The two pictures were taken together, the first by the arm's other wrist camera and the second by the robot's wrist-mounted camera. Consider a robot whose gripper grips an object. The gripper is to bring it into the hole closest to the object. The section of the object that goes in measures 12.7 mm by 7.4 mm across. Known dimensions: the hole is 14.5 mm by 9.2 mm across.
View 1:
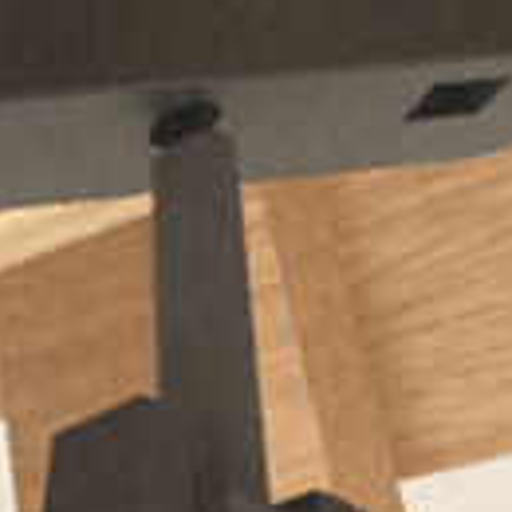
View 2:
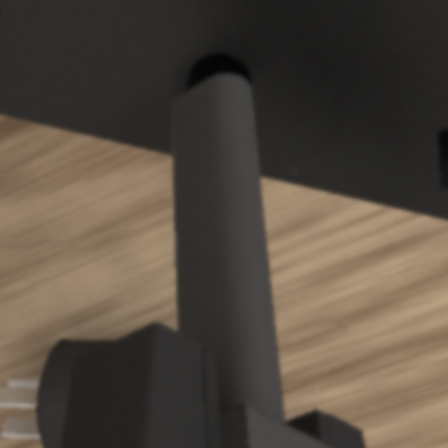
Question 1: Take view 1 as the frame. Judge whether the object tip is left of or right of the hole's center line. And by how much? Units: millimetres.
0.3 mm right

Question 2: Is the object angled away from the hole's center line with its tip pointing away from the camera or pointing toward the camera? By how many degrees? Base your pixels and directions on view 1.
19° away

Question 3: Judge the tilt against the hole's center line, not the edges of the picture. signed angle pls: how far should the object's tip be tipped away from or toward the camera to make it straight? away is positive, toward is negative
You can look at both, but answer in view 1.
-19°

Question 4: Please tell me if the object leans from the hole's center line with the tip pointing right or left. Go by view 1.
right

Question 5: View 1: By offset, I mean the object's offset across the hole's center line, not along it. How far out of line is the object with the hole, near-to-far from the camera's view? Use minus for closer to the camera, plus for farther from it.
+2.0 mm

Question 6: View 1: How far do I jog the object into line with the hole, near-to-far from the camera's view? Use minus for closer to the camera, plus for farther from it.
-2.0 mm

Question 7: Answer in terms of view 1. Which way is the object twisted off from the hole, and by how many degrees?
Clockwise, 39°

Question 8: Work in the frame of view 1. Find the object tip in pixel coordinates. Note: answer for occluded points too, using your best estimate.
[193, 153]

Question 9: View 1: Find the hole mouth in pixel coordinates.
[184, 126]

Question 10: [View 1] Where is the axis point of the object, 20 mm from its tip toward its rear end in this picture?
[200, 282]

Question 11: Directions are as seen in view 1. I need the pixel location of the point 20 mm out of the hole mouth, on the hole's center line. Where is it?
[216, 272]

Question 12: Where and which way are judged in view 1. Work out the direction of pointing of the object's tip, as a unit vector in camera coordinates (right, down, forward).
[-0.01, -0.68, 0.73]

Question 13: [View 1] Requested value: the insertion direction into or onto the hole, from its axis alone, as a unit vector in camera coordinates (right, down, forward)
[-0.18, -0.86, 0.48]

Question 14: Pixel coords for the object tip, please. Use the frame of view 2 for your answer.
[210, 95]

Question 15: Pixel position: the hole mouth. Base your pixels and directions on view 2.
[216, 95]

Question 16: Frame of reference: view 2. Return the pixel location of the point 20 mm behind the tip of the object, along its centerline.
[218, 215]

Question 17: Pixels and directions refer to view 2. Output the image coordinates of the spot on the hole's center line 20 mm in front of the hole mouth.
[200, 177]

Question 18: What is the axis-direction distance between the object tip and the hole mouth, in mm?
3.2

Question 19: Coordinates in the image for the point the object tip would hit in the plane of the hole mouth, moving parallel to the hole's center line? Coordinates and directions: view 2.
[212, 84]

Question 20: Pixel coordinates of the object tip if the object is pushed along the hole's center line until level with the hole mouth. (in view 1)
[188, 131]

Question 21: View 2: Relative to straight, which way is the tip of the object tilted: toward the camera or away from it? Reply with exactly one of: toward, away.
toward
